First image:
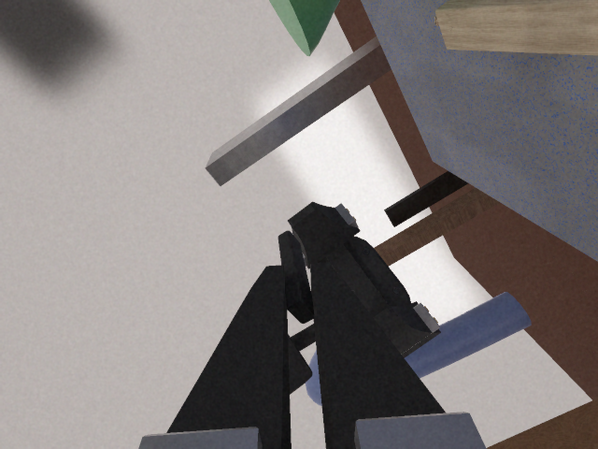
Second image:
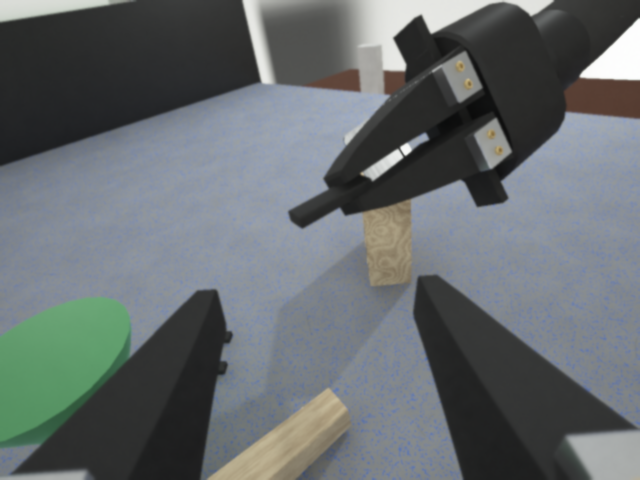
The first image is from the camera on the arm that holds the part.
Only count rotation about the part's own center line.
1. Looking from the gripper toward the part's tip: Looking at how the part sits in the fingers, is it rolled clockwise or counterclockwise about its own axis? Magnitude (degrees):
Counterclockwise, 29°
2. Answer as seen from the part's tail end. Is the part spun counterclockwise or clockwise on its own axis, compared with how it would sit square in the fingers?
Counterclockwise
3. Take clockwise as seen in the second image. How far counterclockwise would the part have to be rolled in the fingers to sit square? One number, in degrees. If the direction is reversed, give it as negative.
29
